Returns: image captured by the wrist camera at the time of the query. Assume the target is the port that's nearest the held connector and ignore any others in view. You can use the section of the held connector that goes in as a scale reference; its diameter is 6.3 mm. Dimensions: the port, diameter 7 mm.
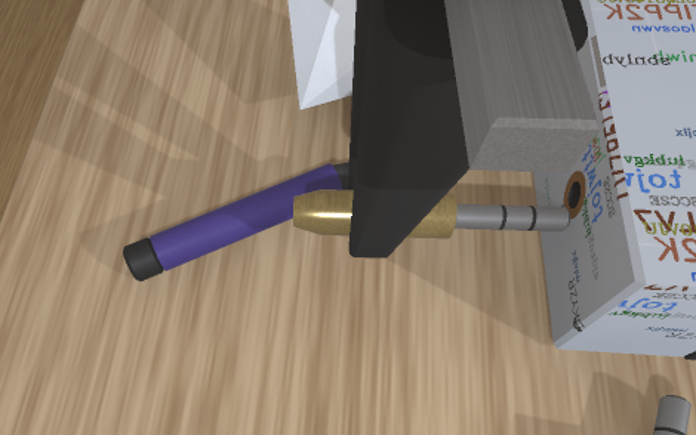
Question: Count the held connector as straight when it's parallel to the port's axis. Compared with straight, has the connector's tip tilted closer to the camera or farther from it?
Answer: Farther from the camera.
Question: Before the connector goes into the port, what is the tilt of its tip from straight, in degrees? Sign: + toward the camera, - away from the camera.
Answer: -5°
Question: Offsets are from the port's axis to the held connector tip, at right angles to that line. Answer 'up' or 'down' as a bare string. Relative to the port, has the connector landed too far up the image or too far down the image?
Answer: down
